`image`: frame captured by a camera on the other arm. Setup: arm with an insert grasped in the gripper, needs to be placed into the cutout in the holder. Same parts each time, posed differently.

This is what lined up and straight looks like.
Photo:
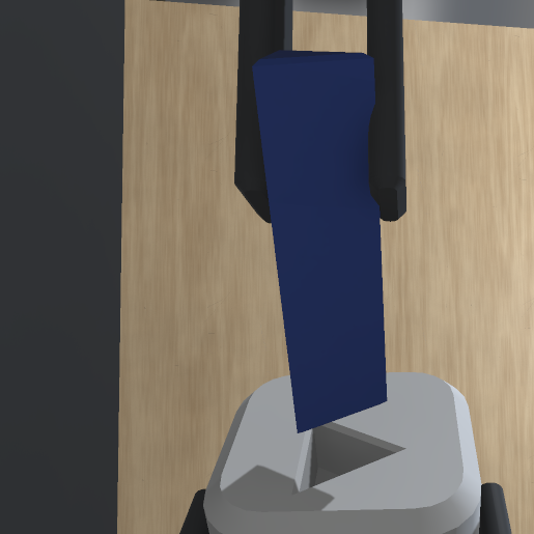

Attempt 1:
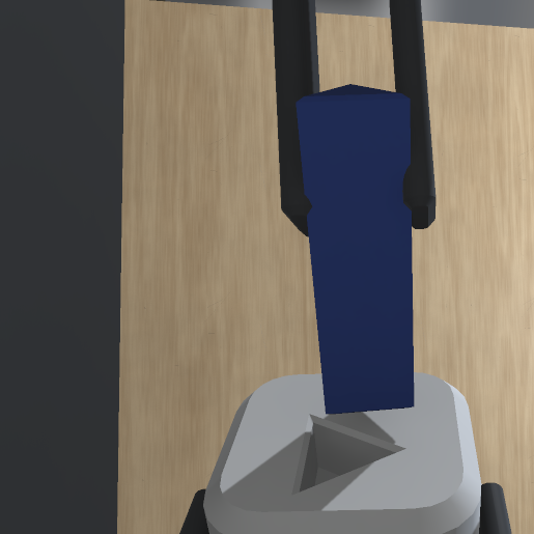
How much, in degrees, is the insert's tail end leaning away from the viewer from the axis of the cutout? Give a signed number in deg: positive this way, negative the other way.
-0.1

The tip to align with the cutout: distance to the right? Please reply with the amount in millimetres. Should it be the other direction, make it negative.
-5
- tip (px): (368, 398)
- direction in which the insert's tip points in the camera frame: [0.02, 0.89, 0.45]

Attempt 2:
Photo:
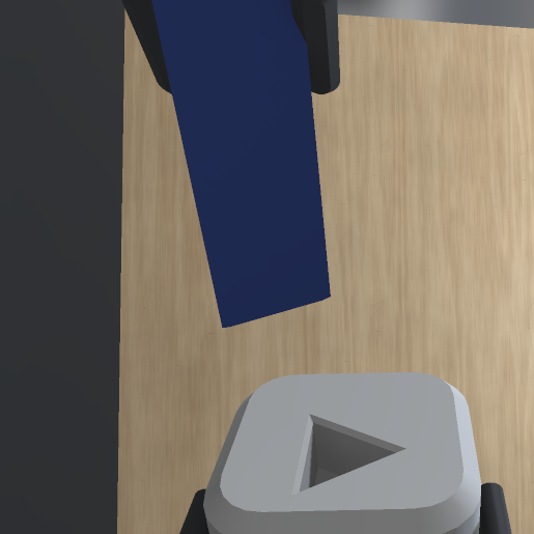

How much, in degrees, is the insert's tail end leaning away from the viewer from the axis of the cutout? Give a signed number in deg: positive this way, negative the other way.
-6.0

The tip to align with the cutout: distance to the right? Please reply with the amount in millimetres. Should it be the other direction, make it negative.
6
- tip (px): (268, 300)
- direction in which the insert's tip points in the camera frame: [0.01, 0.84, 0.54]

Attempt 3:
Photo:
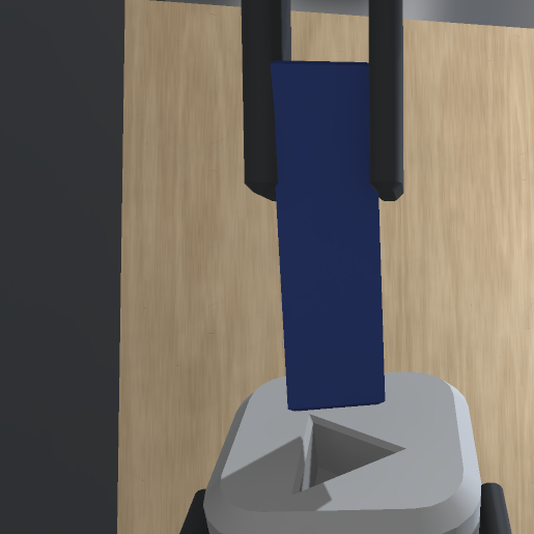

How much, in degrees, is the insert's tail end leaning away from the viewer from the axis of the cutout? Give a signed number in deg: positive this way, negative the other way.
18.0

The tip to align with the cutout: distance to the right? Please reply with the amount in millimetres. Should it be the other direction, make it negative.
0
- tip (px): (335, 400)
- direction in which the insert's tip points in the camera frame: [0.02, 0.99, 0.15]

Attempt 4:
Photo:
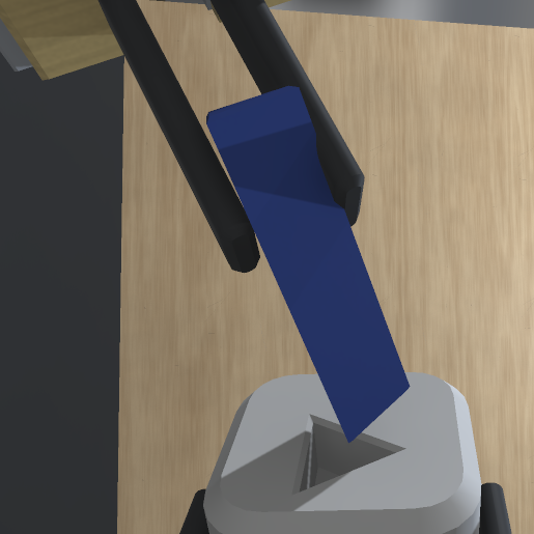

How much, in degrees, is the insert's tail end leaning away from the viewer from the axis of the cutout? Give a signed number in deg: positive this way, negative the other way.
3.1

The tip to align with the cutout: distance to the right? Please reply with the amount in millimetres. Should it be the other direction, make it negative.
-4
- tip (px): (364, 411)
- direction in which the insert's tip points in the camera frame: [0.30, 0.86, 0.42]

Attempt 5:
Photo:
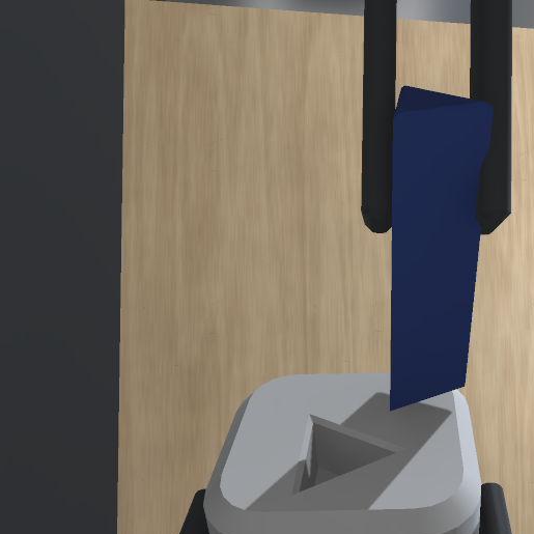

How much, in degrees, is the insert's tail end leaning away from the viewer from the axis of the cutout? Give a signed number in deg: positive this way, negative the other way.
-7.6

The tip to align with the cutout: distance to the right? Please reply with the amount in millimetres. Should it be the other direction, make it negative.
-12
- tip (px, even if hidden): (417, 386)
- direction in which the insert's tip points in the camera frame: [-0.03, 0.83, 0.56]

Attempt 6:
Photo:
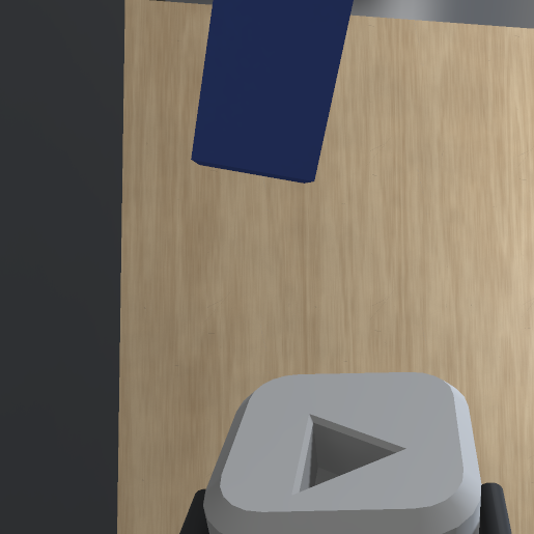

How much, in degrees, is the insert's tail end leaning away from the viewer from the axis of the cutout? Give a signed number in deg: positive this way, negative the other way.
1.2

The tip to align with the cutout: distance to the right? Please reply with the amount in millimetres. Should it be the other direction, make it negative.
6
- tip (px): (249, 166)
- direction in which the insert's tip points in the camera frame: [-0.26, 0.89, 0.36]

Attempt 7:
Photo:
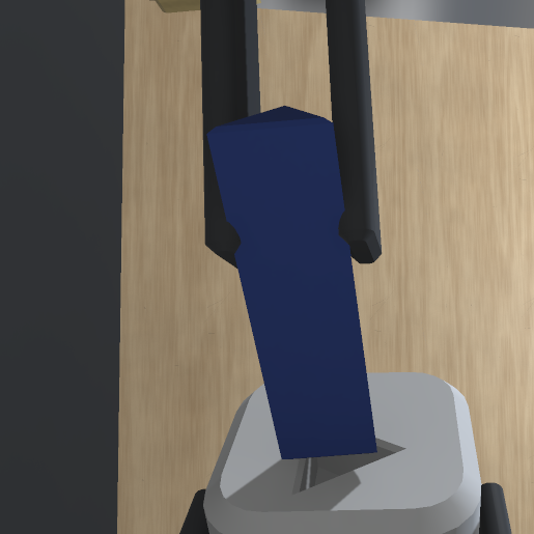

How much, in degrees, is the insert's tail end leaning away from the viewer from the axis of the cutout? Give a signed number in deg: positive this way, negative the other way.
-0.3

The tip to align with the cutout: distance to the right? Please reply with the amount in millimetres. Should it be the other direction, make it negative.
0
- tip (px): (332, 440)
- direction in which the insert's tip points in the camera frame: [0.08, 0.88, 0.46]
